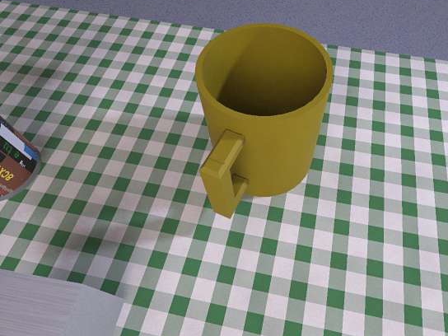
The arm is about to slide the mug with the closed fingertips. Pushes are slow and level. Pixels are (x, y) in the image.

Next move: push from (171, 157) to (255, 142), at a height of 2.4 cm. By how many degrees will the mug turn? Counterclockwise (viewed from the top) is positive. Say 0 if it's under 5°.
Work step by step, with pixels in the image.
In the image, it goes mostly right.
The center of mass is at (260, 130). Projected to the push's height, it's at (260, 141).
The push's line passes through the center of mass.
Pushing right, through the center of mass, slides it with almost no turn.
Answer: 0
